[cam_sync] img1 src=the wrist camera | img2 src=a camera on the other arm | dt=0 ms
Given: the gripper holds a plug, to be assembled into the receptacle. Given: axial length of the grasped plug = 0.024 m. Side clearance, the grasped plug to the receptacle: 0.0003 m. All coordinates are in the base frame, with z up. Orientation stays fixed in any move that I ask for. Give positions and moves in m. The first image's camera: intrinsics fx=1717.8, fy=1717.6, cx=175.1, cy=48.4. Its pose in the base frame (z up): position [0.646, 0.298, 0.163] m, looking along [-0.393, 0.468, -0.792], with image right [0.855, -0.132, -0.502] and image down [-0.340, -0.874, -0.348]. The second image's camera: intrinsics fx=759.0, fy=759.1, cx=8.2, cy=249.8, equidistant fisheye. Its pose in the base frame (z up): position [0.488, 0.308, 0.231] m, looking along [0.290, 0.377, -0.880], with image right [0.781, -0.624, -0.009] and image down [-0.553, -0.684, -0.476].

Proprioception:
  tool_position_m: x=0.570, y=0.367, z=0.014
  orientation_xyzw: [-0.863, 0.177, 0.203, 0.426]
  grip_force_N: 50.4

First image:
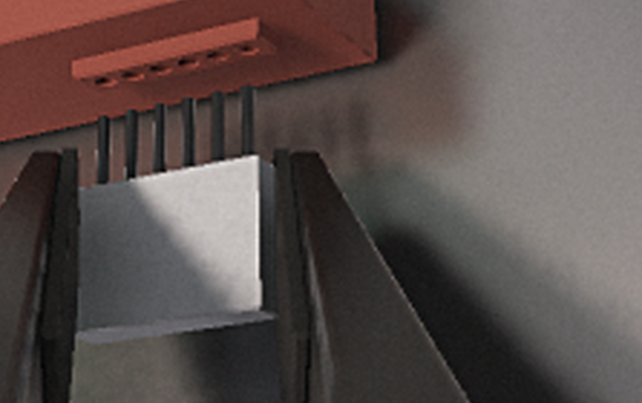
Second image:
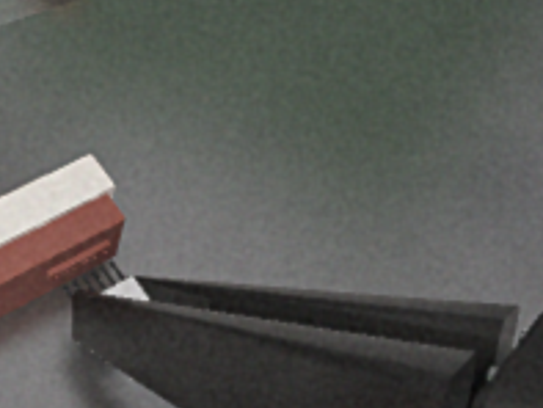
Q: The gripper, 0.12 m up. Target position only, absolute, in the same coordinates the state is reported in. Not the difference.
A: x=0.570, y=0.367, z=0.134
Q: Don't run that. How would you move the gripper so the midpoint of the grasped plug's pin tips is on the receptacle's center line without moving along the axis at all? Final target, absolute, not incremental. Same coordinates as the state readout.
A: x=0.570, y=0.367, z=0.014
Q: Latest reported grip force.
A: 50.4 N
